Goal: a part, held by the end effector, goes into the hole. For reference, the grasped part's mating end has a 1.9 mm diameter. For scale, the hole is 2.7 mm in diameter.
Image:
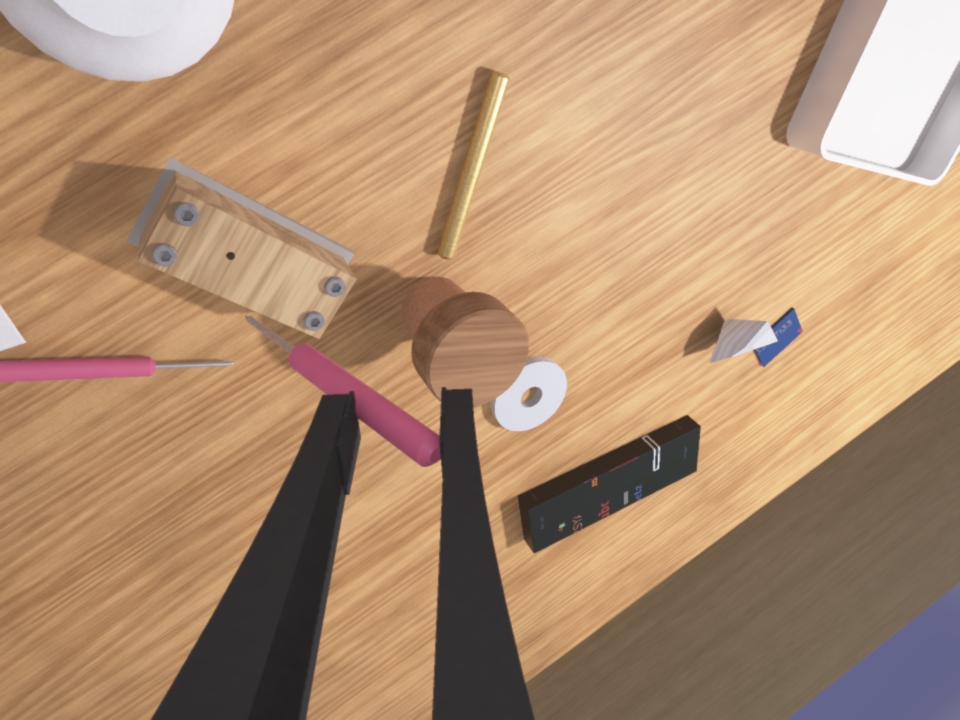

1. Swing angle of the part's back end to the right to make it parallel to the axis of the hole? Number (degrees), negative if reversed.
-20.8

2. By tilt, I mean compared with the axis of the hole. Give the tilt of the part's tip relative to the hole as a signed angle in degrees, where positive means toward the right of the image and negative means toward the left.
-20.8°

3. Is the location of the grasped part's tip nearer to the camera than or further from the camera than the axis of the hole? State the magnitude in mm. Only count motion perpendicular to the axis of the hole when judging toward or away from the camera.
1.5 mm further

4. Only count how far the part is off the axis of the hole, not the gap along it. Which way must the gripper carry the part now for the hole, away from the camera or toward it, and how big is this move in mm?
Toward the camera, 1.5 mm.

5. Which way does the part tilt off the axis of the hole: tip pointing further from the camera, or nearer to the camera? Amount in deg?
1.1 degrees nearer

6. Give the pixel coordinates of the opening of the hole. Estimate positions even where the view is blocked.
(230, 256)

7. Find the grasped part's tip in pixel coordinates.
(245, 316)

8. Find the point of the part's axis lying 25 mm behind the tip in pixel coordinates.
(293, 350)

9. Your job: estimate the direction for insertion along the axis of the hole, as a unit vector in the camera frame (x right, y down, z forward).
[-0.38, -0.47, 0.80]

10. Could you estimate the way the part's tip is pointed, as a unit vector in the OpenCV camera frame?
[-0.68, -0.38, 0.63]

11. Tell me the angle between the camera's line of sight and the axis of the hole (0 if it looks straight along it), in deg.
20.7

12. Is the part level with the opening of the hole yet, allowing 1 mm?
No

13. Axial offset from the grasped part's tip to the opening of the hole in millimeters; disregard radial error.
41.2 mm

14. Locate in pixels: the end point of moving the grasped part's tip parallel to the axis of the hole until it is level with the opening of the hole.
(231, 260)

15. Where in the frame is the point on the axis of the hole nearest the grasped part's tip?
(243, 310)
